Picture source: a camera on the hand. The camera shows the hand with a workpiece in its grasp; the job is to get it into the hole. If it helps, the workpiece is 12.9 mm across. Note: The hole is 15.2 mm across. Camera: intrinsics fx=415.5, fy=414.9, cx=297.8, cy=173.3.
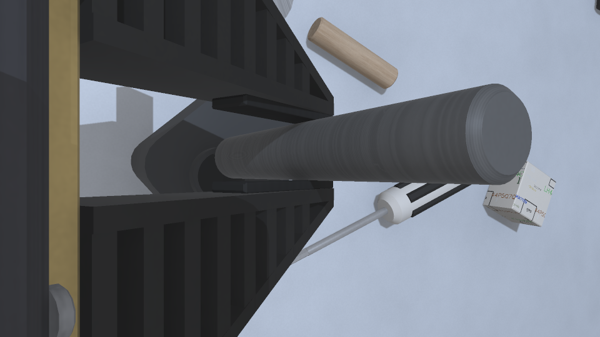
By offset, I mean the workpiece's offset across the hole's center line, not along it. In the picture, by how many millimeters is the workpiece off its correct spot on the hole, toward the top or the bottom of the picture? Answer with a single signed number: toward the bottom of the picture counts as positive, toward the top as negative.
-6.1 mm
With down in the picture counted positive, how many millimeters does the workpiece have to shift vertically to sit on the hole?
6.1 mm
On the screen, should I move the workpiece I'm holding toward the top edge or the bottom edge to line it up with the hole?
bottom
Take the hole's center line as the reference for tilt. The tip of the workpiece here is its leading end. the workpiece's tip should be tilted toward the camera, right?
no
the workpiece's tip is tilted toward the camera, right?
yes
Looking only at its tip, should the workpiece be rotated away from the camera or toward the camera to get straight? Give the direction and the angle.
Away from the camera, 4°
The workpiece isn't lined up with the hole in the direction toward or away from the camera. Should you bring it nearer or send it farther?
Nearer
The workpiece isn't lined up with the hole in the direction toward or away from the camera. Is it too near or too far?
Too far
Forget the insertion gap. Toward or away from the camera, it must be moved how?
Toward the camera
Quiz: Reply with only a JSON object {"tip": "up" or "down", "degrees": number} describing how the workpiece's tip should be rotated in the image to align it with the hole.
{"tip": "up", "degrees": 3}
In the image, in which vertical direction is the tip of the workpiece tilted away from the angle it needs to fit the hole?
Down
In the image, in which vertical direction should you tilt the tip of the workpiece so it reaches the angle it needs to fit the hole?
Up
